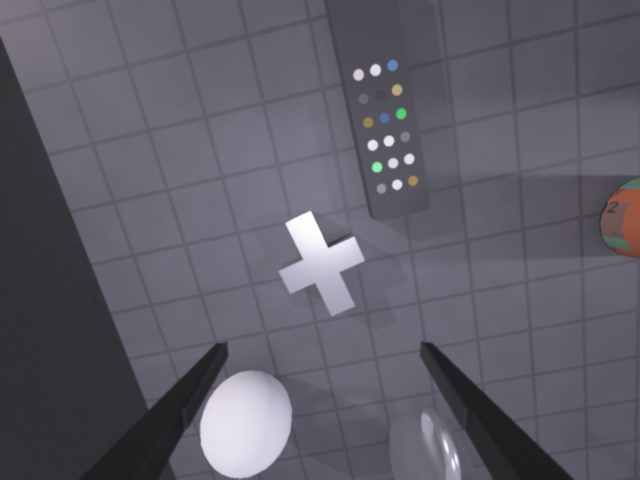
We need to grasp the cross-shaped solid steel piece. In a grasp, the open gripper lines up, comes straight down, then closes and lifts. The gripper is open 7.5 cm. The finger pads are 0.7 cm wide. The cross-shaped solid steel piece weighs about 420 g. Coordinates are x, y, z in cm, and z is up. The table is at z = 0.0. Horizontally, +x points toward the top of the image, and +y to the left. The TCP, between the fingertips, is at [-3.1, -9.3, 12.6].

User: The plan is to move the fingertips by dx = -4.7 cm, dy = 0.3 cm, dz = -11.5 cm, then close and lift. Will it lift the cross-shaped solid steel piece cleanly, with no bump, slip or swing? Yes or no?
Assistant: No

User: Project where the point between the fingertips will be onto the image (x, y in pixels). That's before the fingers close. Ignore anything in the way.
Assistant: [319, 317]

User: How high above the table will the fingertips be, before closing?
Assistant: 1.1 cm

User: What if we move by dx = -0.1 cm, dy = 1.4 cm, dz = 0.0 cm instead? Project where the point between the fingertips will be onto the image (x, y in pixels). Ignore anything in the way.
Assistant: [287, 351]

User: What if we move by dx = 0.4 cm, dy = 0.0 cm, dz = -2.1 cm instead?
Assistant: [323, 313]

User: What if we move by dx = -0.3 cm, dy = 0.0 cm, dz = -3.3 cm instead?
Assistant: [323, 315]

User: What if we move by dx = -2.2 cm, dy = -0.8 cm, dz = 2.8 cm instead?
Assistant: [351, 469]

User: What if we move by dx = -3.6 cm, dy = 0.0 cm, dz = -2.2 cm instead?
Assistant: [323, 387]

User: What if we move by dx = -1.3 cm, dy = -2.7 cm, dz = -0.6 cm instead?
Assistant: [386, 368]

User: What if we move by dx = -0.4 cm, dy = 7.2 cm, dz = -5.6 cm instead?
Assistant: [204, 297]

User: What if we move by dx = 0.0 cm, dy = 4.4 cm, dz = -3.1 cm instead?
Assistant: [237, 311]
